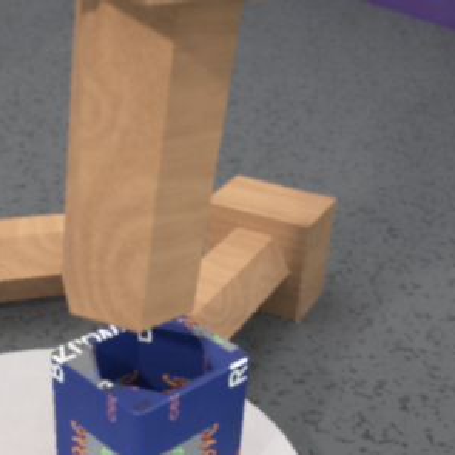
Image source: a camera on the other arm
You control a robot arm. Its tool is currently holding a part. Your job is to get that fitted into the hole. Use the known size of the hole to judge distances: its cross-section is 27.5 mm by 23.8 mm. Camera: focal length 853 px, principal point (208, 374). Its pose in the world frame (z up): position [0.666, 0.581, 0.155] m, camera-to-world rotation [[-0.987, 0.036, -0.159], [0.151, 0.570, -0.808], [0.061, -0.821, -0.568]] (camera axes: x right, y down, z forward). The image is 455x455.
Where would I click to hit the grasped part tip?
(126, 298)
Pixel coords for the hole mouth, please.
(151, 353)
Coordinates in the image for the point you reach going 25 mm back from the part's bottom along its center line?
(138, 178)
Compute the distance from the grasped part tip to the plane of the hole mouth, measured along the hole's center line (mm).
16.9 mm
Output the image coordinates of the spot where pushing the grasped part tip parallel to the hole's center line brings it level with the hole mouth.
(125, 369)
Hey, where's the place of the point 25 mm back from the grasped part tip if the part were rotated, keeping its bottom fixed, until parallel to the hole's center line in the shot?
(127, 175)
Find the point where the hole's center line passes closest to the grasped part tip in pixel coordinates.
(153, 283)
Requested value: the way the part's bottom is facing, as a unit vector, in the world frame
[0.08, -0.04, -1.00]
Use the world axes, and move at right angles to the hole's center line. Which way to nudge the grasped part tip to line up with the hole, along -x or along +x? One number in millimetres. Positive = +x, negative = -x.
-5.9
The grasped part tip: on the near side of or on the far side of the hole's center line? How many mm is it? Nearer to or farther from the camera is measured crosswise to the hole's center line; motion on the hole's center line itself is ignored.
Near side, 6.2 mm
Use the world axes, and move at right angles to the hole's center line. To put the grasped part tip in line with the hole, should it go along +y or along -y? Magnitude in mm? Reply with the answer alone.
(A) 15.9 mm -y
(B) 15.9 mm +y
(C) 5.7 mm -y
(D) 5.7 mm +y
C
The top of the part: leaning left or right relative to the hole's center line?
Right
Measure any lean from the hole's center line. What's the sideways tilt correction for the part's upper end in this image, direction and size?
Left, 5°
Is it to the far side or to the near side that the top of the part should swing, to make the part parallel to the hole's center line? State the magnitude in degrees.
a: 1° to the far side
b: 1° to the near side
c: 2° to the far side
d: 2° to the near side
c
